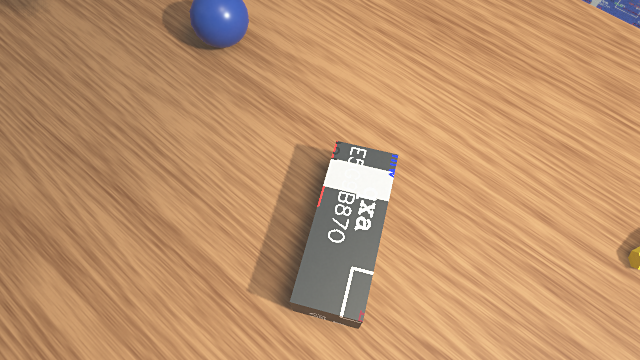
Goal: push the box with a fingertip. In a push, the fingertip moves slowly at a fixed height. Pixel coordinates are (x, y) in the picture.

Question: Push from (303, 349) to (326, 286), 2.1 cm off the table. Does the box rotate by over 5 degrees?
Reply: No.
